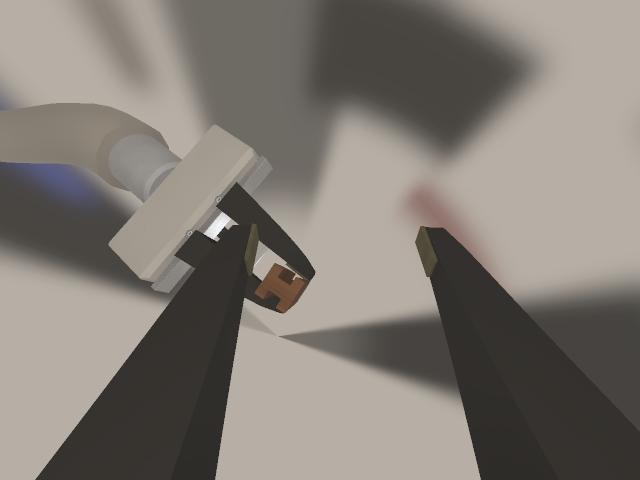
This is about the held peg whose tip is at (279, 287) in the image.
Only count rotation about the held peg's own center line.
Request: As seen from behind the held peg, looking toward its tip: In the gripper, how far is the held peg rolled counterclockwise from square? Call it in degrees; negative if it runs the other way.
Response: -5
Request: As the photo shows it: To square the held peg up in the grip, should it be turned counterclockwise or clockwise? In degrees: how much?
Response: clockwise, 5°
